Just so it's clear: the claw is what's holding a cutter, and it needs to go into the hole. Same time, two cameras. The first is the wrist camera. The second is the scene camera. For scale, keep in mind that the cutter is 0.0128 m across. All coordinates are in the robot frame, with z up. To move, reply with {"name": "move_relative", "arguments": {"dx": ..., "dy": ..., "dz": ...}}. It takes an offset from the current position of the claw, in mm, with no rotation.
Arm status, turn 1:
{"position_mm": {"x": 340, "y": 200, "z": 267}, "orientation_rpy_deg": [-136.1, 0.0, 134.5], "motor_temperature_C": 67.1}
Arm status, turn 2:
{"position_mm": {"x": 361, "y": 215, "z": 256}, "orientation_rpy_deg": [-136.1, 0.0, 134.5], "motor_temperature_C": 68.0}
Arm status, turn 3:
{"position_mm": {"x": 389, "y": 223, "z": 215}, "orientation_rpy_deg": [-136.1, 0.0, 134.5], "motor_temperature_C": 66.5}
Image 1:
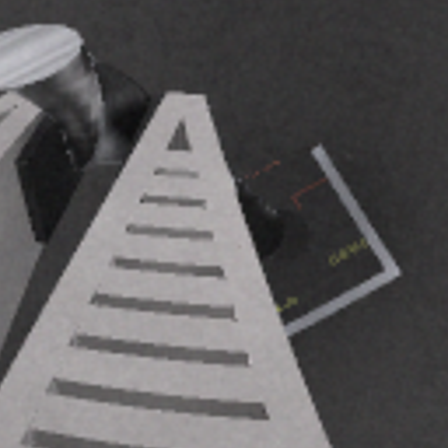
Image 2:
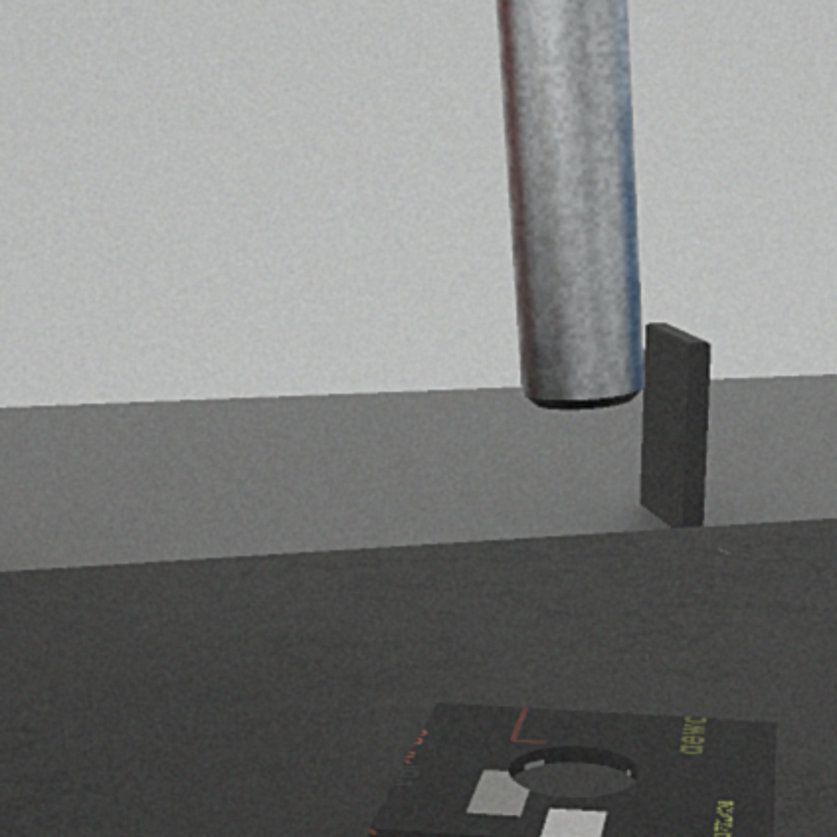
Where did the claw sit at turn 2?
{"x": 361, "y": 215, "z": 256}
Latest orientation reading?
[-136.1, 0.0, 134.5]
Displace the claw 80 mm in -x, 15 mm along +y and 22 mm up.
{"name": "move_relative", "arguments": {"dx": -80, "dy": 15, "dz": 22}}
